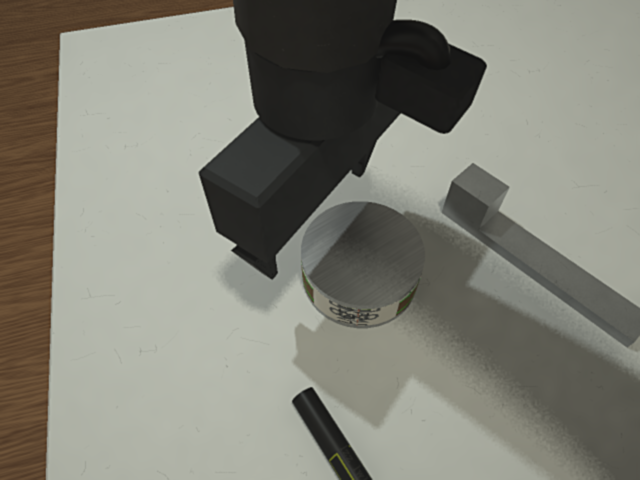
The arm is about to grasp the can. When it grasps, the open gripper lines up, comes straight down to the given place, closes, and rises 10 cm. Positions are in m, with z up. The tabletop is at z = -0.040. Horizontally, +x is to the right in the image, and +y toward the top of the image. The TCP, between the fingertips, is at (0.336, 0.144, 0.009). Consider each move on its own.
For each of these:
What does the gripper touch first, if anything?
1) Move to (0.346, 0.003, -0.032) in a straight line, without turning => The can
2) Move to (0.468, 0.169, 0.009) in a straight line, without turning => Nothing
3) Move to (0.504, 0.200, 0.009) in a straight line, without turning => Nothing
